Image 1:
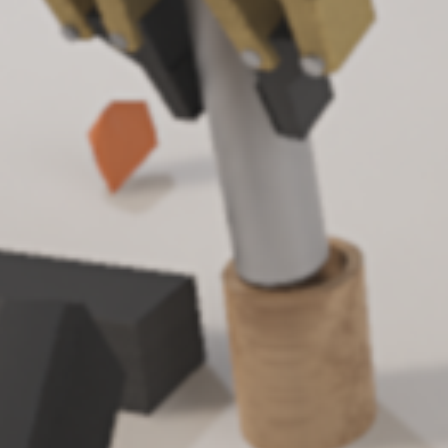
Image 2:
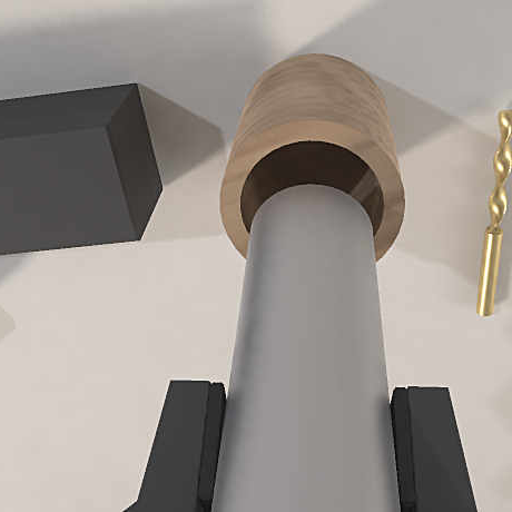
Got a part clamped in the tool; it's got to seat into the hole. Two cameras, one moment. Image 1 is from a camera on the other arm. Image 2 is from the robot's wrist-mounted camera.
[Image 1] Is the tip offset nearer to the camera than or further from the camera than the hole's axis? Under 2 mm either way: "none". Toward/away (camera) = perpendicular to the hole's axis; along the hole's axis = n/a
Nearer
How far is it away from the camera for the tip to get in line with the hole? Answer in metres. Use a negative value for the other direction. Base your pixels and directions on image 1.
0.0030
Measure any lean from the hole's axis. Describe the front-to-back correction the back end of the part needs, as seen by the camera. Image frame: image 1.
Leaning away from the camera
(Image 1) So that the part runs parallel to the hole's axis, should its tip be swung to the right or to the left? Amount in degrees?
Left, 3°
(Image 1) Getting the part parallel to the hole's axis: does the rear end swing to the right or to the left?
Right
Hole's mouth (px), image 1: (293, 265)
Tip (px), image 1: (283, 264)
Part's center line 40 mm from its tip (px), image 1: (257, 113)
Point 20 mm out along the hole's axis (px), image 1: (285, 189)
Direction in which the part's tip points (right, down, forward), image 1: [0.09, 0.93, 0.36]
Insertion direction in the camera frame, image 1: [0.06, 0.96, 0.27]
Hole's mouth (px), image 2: (311, 207)
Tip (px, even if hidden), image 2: (311, 230)
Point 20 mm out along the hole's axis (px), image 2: (309, 263)
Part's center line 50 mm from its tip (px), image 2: (307, 447)
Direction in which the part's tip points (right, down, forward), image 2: [0.04, -0.55, 0.83]
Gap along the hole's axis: 0.0021 m
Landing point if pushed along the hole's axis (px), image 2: (311, 224)
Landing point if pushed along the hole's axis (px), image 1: (284, 272)
